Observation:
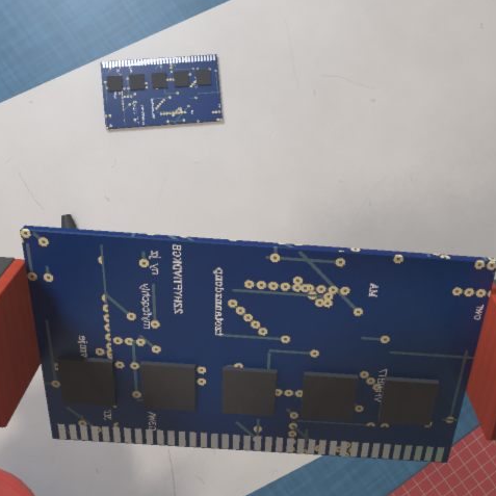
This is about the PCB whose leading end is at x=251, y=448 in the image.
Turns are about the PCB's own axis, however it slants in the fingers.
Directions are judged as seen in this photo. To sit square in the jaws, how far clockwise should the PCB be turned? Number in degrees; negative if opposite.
-3

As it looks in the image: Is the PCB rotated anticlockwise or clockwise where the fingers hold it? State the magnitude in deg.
Clockwise, 3°

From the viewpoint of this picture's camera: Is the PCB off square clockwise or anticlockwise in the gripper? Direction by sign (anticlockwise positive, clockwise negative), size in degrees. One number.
-3

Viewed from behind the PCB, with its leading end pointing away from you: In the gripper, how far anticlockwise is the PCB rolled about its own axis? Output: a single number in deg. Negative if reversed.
-3
